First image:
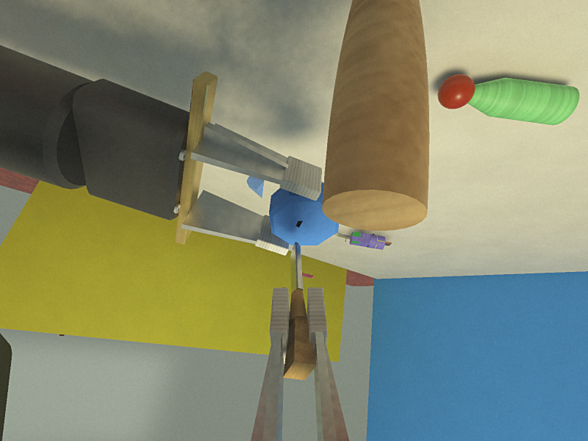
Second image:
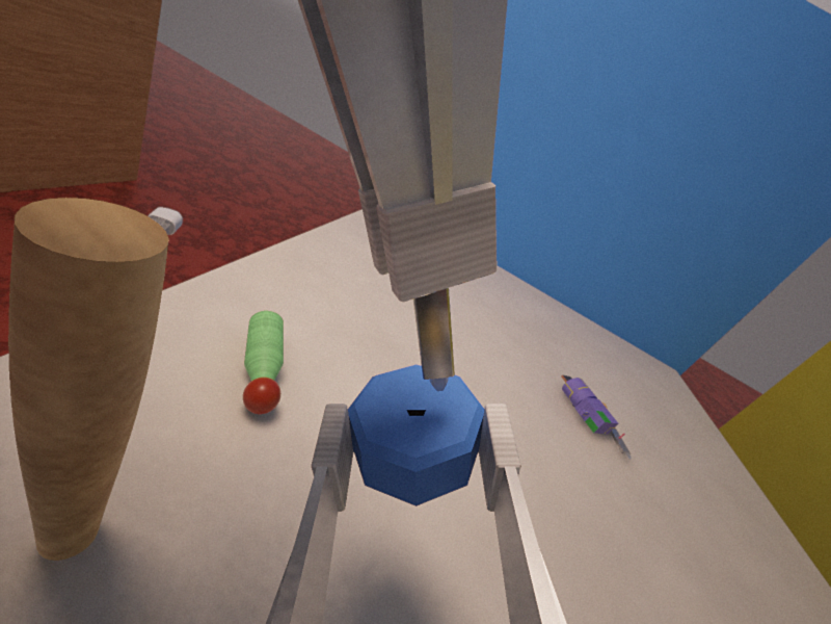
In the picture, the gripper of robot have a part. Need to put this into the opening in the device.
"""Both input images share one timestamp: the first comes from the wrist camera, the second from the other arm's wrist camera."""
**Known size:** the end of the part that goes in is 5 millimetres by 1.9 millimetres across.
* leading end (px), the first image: (295, 243)
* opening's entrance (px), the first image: (298, 223)
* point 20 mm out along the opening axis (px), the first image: (298, 254)
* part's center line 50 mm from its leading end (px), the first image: (298, 338)
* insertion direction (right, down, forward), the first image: [0.01, -0.67, 0.74]
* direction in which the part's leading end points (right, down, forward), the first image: [-0.02, -0.59, 0.81]
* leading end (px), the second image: (440, 390)
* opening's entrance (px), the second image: (416, 413)
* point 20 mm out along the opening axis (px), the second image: (416, 355)
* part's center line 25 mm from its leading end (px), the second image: (432, 310)
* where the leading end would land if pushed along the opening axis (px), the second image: (439, 411)
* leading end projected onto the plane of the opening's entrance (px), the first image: (295, 231)

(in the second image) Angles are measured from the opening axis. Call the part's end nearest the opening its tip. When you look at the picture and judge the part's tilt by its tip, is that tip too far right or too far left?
The tip is too far right.

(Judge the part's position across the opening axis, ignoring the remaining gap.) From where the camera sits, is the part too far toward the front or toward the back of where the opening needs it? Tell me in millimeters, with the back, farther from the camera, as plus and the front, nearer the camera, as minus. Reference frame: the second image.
+1 mm

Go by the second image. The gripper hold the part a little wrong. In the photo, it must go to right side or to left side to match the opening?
Left side

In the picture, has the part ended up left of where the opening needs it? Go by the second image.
No

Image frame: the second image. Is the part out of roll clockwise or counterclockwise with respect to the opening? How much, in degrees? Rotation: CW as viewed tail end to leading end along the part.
counterclockwise, 2°

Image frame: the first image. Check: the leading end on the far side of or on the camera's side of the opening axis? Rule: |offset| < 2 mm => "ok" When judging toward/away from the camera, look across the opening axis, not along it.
far side

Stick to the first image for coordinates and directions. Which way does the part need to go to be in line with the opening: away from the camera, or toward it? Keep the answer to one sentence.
It needs to go toward the camera.

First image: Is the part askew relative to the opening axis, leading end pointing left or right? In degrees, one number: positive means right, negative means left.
-2
